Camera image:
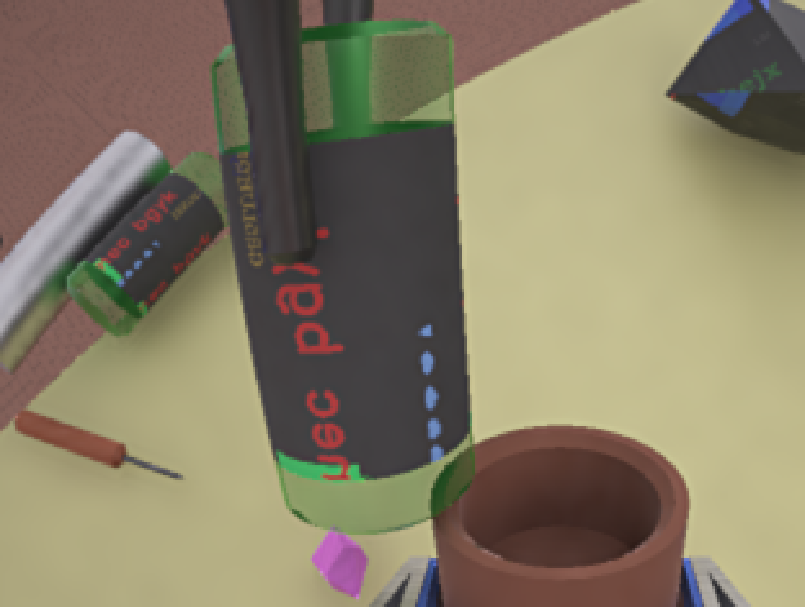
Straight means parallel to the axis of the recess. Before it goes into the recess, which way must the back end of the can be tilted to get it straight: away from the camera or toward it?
The back end must be tilted 3° toward the camera.

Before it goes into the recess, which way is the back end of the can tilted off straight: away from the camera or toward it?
The back end is tilted 3° away from the camera.

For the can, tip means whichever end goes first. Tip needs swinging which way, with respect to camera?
Away from the camera.

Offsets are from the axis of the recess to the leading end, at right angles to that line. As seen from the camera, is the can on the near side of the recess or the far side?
far

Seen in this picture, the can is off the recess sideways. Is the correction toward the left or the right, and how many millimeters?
Toward the right, 28 mm

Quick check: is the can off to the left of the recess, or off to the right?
It's off to the left.
